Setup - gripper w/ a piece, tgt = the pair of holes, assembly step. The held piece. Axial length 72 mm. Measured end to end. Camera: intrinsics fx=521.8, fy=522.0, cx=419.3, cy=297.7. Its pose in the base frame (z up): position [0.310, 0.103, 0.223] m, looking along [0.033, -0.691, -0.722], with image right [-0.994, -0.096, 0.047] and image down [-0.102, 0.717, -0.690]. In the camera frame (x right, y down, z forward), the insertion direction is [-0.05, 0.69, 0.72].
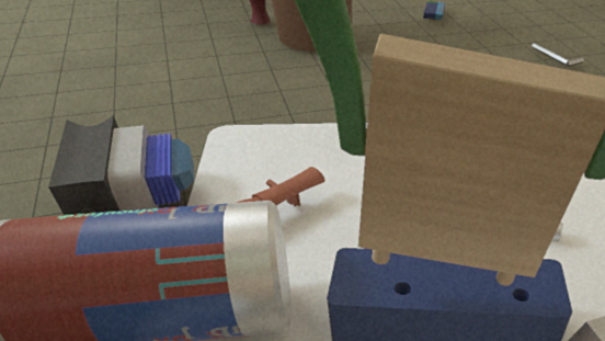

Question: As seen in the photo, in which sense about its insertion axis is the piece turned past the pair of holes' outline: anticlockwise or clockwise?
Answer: clockwise

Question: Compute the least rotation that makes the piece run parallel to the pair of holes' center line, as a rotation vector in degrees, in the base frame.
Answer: [4, 6, 0]

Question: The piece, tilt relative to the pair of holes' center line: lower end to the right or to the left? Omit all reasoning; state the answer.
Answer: Left

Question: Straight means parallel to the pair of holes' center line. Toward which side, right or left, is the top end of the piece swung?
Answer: right

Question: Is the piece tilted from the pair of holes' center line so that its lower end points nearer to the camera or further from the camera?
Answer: Further

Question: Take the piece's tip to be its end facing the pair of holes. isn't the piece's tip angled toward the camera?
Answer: no

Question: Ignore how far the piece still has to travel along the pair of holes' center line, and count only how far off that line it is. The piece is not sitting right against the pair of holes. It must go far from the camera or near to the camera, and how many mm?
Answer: Far from the camera, by 3 mm.

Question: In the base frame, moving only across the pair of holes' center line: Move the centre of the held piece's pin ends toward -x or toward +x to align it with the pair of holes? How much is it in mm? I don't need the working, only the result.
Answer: -x, 8 mm

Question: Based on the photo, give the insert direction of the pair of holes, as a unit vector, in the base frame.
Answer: [0.00, 0.00, -1.00]
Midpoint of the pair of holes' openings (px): (462, 291)
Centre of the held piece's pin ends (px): (442, 269)
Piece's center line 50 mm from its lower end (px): (475, 144)
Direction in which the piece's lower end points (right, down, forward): [-0.15, 0.63, 0.76]
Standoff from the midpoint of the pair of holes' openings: 12 mm
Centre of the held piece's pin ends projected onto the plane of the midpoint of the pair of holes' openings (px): (440, 294)
